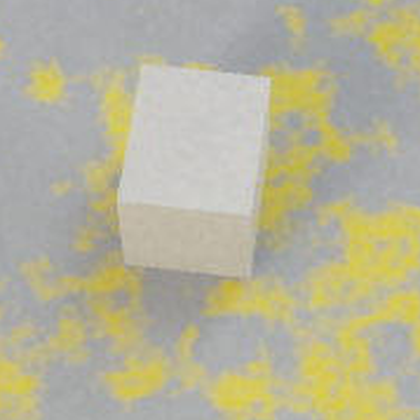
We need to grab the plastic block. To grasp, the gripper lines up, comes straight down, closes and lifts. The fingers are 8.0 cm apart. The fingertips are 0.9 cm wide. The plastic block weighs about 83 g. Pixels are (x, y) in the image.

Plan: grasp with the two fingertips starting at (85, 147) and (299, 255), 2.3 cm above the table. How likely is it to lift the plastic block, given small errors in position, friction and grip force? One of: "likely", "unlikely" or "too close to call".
likely
